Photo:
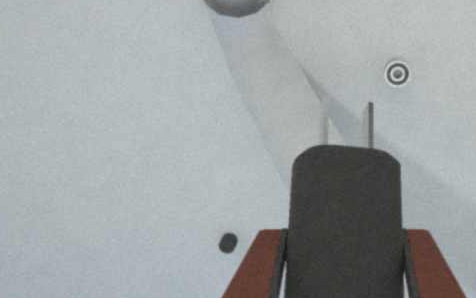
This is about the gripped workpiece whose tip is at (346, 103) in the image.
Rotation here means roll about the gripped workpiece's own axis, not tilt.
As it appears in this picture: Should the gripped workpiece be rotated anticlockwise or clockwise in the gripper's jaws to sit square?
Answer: Anticlockwise
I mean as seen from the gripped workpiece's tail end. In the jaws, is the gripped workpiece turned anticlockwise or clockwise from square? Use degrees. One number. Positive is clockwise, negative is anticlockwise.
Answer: 13
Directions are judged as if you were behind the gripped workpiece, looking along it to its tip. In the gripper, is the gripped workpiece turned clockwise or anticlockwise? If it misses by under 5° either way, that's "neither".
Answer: Clockwise
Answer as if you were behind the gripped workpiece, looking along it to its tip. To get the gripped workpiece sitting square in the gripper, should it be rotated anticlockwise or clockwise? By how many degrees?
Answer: Anticlockwise, 13°
